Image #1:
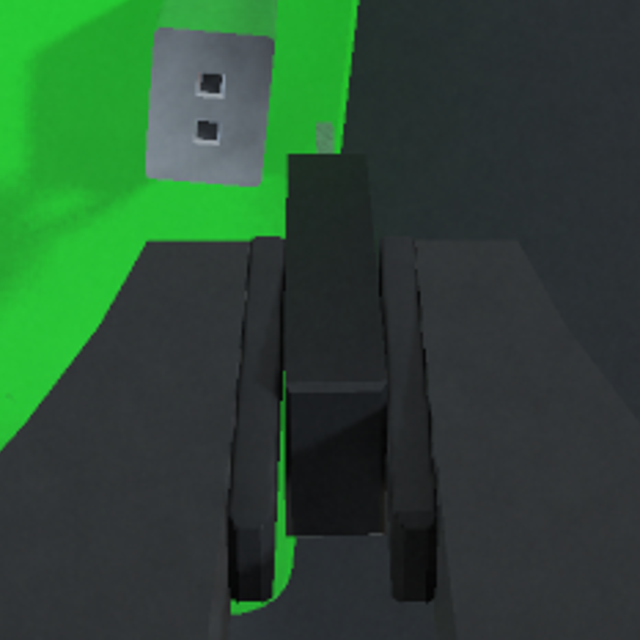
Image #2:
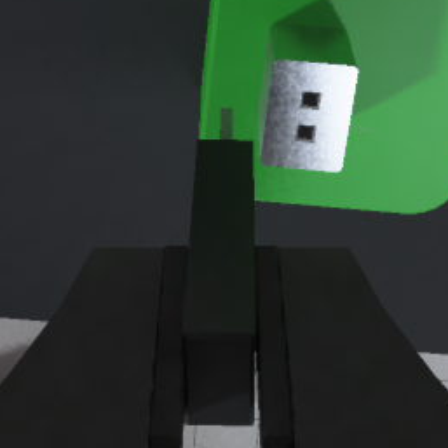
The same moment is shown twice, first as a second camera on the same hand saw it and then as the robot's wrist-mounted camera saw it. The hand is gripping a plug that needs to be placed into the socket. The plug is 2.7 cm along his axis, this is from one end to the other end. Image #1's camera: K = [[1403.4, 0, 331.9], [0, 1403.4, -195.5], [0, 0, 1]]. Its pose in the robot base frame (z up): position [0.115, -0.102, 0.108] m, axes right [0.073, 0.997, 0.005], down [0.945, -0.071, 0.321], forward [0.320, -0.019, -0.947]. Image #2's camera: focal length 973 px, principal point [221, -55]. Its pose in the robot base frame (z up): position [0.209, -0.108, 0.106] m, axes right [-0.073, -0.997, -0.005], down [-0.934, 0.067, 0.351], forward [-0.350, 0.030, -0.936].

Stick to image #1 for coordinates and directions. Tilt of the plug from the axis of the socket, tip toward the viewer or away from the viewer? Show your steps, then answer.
Tip at [324, 155]
20 mm back along its center line: [332, 359]
If it were straight, that would be at [324, 383]
The difference has a component of 22.8 px toward the viewer
At about 16.78 px/mm, that's 22.8 / 16.78 = 1.4 mm
Its back end leans asin(1.4 / 20) = 4° that way, so its tip points away from the viewer
Answer: Away
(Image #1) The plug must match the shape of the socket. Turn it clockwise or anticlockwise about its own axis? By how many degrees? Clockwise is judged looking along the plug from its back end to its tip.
Clockwise, 6°
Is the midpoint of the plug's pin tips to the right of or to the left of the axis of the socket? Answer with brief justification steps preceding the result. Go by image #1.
Tip at [324, 155], socket at [208, 108]
Gap along the axis ≈ 3.9 mm
Pushed straight in, it lands at [324, 122]
Its miss has a component of 116.3 px to the right
Scale that way ≈ 15.41 px/mm
Offset = 116.3 / 15.41 = 7.5 mm
Answer: Right
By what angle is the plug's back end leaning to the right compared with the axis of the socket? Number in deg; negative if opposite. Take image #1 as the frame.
1
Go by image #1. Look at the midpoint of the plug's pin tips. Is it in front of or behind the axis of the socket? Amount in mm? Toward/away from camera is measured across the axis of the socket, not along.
Behind, 0.4 mm
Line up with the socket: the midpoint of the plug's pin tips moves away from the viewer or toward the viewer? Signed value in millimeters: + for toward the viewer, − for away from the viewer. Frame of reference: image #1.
0.4
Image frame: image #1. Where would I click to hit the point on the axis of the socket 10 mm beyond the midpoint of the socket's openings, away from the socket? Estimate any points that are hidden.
[195, 199]
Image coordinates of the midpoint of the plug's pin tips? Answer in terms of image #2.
[226, 129]
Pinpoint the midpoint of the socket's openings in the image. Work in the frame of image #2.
[308, 117]
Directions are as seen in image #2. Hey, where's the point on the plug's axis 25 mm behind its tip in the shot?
[219, 355]
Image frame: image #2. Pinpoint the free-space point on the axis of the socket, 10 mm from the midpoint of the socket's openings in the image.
[317, 179]
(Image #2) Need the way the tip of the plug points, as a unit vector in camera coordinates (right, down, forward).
[0.02, -0.41, 0.91]
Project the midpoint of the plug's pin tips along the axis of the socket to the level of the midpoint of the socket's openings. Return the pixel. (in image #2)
[226, 107]
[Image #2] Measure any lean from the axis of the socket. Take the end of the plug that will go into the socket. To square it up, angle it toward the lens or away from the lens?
Away from the lens
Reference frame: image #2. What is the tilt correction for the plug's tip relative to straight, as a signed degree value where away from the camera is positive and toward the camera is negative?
+4°
